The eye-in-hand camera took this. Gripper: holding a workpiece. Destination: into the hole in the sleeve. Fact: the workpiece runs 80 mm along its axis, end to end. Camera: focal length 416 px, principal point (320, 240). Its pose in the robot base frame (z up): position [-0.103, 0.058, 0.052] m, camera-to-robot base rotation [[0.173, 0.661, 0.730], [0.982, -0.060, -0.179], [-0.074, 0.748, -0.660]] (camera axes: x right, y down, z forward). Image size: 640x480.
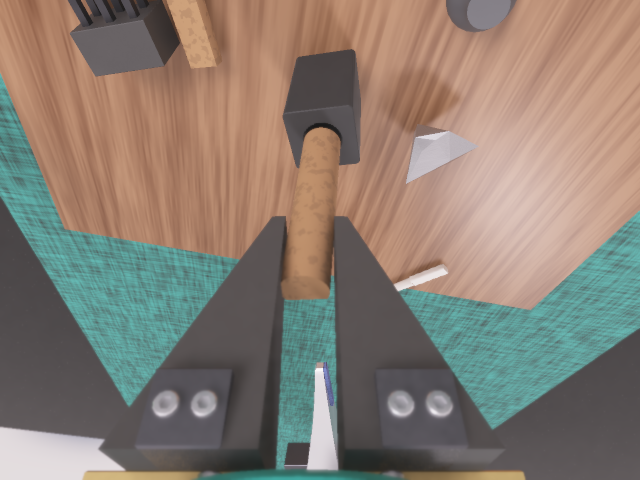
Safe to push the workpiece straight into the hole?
Yes. It's lined up and straight, so guide it straight in.

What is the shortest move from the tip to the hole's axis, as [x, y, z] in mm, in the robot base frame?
[0.1, 0.0, 0.0]

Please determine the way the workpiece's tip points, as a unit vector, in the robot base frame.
[0.01, 0.00, -1.00]

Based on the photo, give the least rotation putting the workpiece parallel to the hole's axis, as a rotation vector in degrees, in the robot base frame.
[0, 0, 0]

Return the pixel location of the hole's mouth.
(322, 139)

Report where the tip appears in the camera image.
(322, 143)

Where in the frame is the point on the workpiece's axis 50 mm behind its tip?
(312, 224)

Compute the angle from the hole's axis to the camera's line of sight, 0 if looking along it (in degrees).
35 degrees

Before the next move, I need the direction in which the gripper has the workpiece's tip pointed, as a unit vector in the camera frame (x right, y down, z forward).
[0.07, -0.74, 0.66]

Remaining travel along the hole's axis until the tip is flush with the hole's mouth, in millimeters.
2.9 mm

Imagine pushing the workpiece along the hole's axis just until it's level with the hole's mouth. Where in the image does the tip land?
(322, 139)
